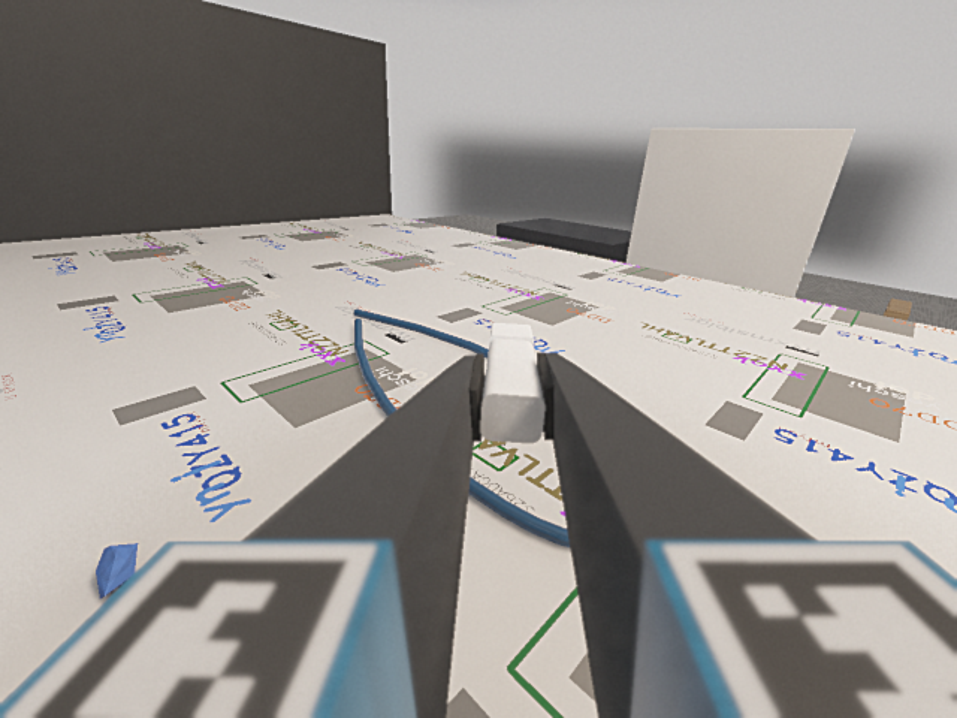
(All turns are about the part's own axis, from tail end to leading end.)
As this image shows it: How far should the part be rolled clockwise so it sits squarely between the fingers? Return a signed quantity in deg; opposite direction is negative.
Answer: -6

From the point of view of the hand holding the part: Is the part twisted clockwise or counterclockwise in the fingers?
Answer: Clockwise
